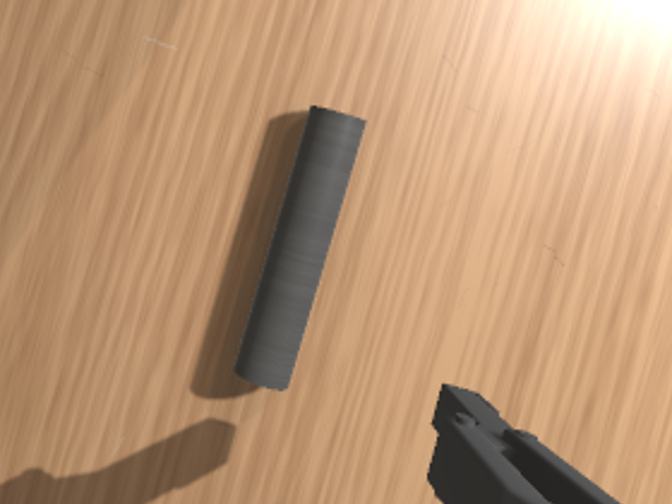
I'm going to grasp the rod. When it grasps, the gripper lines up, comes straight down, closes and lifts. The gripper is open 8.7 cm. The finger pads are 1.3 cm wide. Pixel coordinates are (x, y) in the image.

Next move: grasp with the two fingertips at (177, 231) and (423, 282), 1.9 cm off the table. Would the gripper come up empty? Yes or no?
Yes
